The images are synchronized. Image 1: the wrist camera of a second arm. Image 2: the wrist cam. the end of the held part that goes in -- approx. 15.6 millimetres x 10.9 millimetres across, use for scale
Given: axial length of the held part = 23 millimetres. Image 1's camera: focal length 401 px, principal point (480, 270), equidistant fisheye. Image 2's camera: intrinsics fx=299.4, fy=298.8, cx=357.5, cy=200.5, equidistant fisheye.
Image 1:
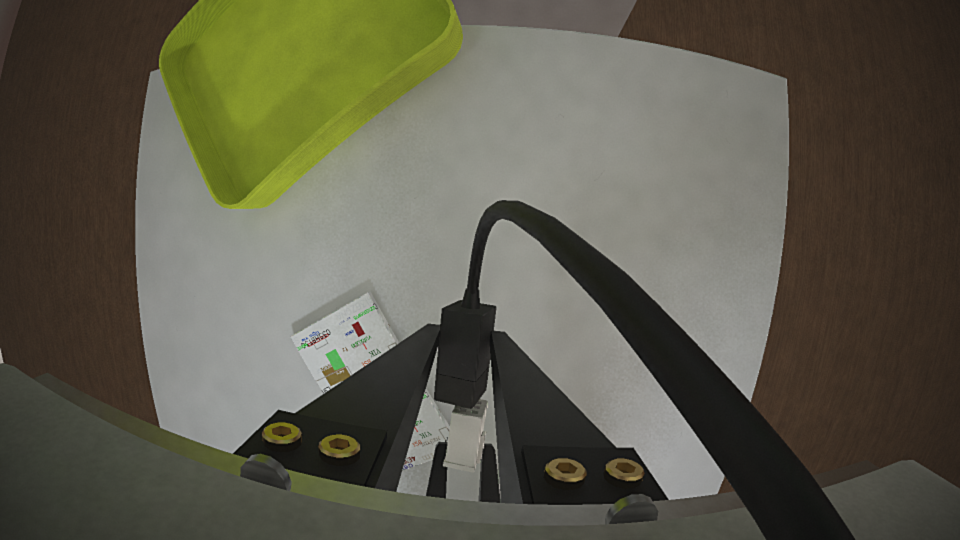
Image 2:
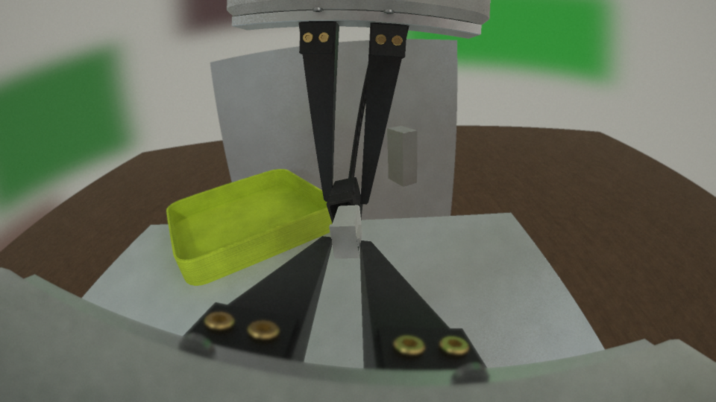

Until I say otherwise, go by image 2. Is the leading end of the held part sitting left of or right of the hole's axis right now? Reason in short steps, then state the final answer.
Leading end at (350, 219), hole at (343, 216)
Gap along the axis ≈ 3.5 mm
Pushed straight in, it lands at (350, 215)
Its miss has a component of 7.1 px right
Scale that way ≈ 1.92 px/mm
Offset = 7.1 / 1.92 = 3.7 mm
=> Right

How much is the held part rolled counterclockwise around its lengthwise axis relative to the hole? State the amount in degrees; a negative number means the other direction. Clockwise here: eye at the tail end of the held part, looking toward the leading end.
-8

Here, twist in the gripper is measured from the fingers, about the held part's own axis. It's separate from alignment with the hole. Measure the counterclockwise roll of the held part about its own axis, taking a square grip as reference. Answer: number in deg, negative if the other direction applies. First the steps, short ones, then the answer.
Across its leading end, its midline runs from (339, 219) to (361, 218)
Square in the fingers, that would run from (339, 217) to (361, 220)
So it's rolled about 12° counterclockwise
=> +12

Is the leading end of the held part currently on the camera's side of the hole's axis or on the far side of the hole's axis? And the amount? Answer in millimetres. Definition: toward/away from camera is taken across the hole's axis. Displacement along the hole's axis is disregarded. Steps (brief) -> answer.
Image 2: leading end at (350, 219), hole at (343, 216)
Image 1: leading end at (470, 406), hole at (461, 395)
Let g be the gap along the axis, d the offset away from image 2's camera, and s the offset to the right in image 2
s ≈ 3.7 mm
In image 2 it looks 0.3 mm out along the axis: 0.47 g + 0.88 d - 0.02 s = 0.3
In image 1 it looks 3.6 mm out along the axis: 0.91 g - 0.41 d - 0.06 s = 3.6
Solving: g = 3.5 mm, d = -1.5 mm
=> 1.5 mm to the camera's side

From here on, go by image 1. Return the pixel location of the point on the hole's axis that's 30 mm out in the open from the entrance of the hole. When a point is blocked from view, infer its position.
(453, 464)

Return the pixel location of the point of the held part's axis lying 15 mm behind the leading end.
(465, 441)

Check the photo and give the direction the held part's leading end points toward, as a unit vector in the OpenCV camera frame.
[0.15, -0.98, -0.11]

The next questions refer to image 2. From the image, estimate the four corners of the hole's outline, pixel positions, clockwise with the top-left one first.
(329, 205), (350, 201), (357, 228), (337, 231)

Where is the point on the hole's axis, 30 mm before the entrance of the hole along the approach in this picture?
(336, 248)

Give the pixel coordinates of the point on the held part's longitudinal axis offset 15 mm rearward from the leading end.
(346, 234)

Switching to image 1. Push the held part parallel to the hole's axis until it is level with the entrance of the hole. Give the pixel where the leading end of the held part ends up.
(471, 397)

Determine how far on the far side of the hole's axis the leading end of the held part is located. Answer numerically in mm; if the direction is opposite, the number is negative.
-0.8

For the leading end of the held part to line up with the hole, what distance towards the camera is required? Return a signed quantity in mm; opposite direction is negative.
-0.8
